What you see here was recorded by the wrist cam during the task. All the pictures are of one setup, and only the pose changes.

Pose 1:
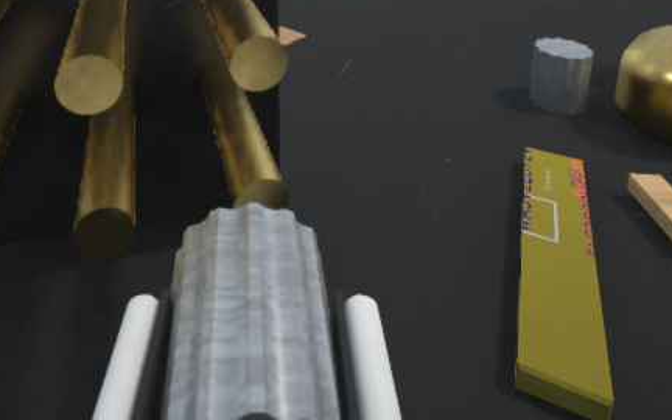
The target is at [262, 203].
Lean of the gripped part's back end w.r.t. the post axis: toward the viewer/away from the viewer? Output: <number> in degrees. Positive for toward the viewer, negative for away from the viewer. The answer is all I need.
-6
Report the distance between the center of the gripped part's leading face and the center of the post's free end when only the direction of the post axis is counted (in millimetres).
9.6 mm

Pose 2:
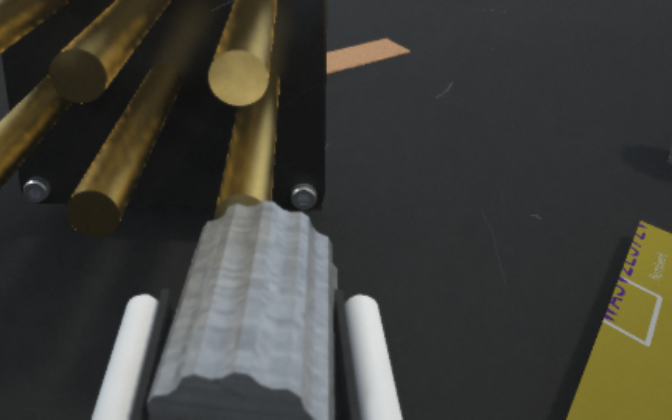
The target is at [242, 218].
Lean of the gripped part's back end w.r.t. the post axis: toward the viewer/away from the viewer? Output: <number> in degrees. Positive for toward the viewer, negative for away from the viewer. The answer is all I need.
0
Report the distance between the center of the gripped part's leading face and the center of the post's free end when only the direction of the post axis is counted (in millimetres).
8.5 mm

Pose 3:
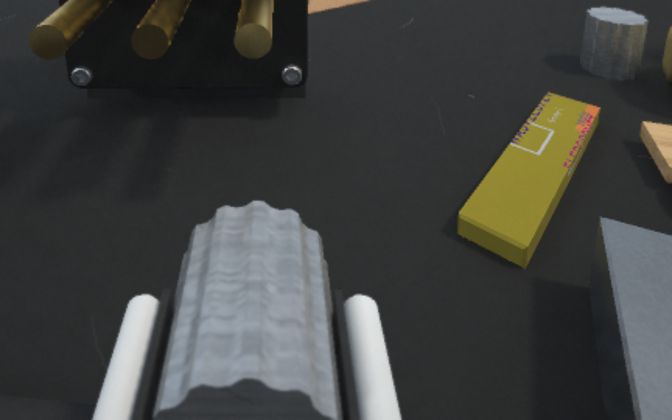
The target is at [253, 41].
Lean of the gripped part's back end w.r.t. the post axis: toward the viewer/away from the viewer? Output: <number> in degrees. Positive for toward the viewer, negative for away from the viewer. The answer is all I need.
0
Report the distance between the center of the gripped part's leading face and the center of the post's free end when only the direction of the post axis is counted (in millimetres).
51.3 mm

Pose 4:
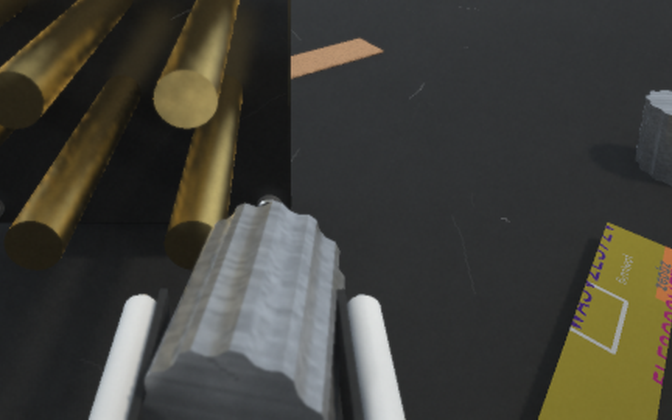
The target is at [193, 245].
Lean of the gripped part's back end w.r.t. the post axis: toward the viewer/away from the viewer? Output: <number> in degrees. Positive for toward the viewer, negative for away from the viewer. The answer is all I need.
5
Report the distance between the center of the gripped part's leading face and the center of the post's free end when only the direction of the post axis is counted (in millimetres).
3.9 mm

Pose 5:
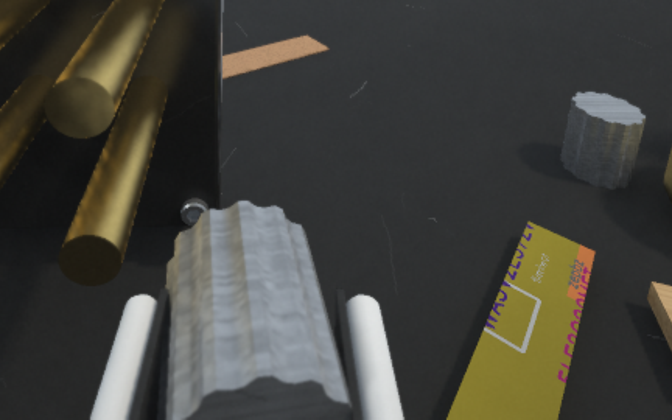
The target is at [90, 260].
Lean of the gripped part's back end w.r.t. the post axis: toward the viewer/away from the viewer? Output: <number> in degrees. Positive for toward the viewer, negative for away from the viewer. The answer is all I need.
2
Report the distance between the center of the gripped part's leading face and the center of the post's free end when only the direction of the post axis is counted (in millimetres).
1.0 mm

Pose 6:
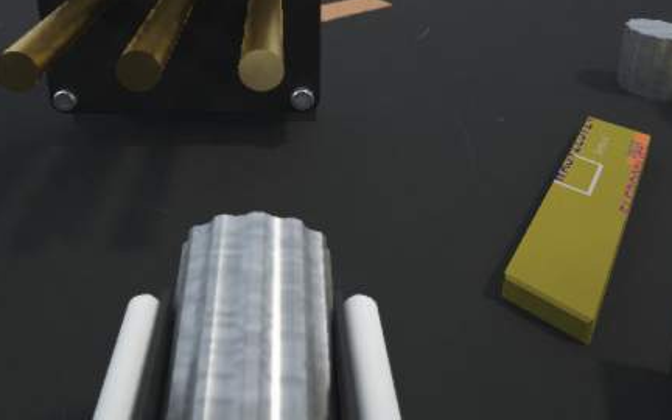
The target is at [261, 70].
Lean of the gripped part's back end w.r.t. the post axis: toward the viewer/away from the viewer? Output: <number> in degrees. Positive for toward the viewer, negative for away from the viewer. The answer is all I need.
-22
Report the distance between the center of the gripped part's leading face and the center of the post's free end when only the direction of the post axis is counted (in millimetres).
32.7 mm

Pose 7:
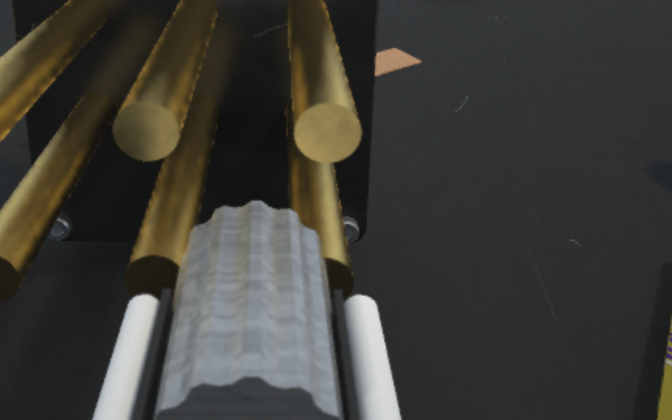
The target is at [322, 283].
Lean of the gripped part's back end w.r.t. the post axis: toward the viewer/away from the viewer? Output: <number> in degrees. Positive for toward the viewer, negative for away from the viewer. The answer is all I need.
0
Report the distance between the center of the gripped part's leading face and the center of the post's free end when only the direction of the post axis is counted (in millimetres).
0.3 mm

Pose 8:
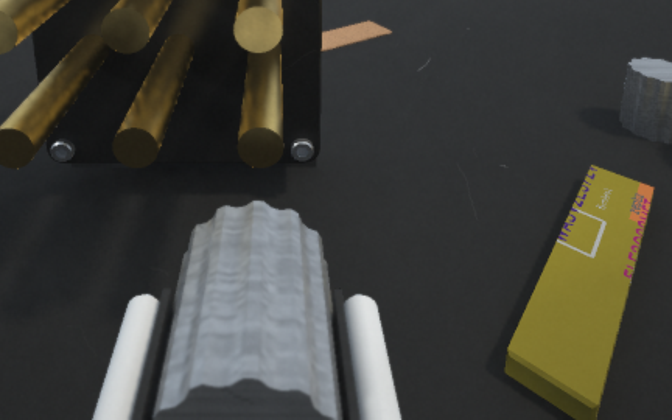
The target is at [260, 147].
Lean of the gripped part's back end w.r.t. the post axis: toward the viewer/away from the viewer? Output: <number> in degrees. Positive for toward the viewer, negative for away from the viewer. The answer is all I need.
0
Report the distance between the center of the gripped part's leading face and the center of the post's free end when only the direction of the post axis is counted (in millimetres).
26.8 mm
